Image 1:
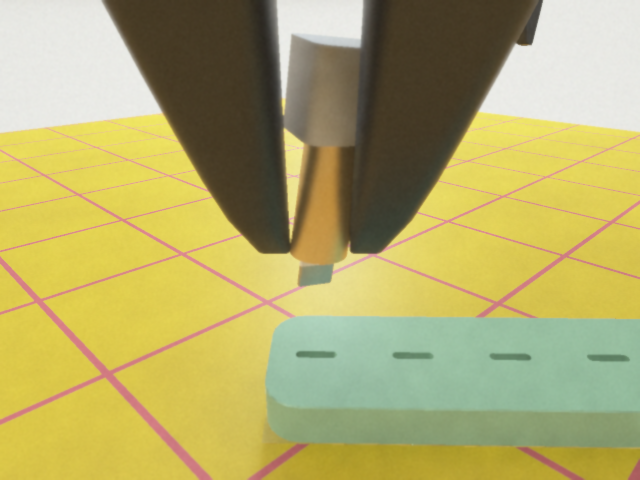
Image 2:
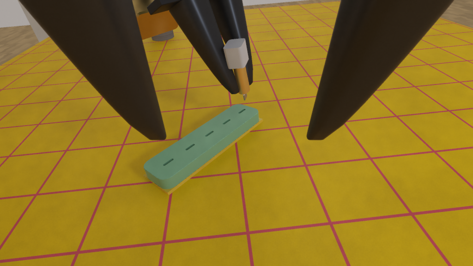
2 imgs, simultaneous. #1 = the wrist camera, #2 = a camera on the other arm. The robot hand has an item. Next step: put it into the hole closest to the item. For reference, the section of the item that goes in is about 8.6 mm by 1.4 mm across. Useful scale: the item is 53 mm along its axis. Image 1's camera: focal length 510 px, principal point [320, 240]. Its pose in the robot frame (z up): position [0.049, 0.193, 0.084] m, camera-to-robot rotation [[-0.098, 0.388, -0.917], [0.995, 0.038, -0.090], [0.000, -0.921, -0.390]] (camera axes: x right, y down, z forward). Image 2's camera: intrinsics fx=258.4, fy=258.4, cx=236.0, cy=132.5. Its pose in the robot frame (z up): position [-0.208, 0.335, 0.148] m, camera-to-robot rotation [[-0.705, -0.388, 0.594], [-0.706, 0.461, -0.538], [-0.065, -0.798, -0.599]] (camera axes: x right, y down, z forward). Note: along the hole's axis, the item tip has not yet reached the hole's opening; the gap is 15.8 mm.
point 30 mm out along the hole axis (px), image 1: [315, 241]
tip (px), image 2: [245, 98]

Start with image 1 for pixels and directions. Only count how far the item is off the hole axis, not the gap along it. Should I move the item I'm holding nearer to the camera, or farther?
I should move it nearer.

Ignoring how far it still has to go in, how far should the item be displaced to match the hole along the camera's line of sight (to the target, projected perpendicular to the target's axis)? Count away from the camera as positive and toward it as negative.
-6 mm
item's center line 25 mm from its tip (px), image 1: [328, 183]

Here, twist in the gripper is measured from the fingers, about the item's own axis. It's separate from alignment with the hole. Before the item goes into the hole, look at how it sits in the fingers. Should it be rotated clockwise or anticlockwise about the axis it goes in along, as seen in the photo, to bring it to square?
It should be rotated clockwise.

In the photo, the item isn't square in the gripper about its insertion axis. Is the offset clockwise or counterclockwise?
Counterclockwise
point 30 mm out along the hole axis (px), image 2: [238, 83]
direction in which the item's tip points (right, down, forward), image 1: [-0.12, 0.89, 0.45]
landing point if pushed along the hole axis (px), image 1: [314, 337]
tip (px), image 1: [314, 283]
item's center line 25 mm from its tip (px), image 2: [240, 74]
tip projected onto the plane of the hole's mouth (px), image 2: [247, 112]

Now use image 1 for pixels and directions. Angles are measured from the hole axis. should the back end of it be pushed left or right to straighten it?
left

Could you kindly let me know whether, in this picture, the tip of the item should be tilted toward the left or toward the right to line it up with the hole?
The tip should be tilted toward the right.
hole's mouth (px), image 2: [241, 111]
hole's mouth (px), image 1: [316, 354]

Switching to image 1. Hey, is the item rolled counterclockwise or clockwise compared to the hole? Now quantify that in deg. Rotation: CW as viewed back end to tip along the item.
25° counterclockwise

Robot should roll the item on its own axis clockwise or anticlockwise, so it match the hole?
clockwise

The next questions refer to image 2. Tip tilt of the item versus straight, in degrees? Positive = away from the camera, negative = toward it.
+6°
